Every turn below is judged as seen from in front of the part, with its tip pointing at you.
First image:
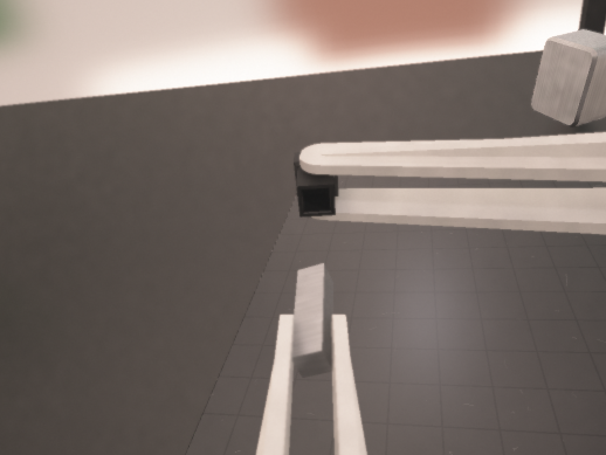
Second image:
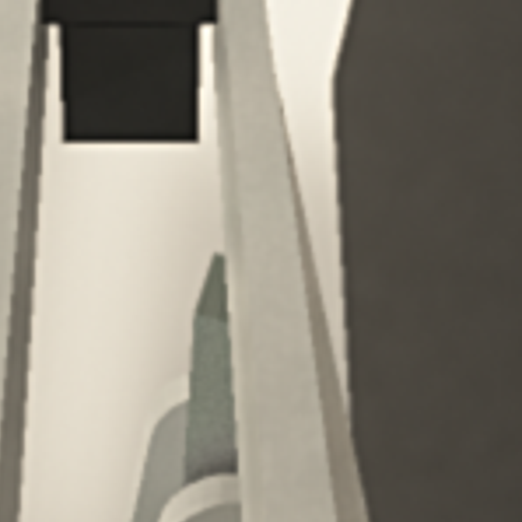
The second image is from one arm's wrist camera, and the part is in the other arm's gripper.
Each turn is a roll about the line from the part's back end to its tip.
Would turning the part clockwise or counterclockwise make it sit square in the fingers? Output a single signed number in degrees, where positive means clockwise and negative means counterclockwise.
-21.2
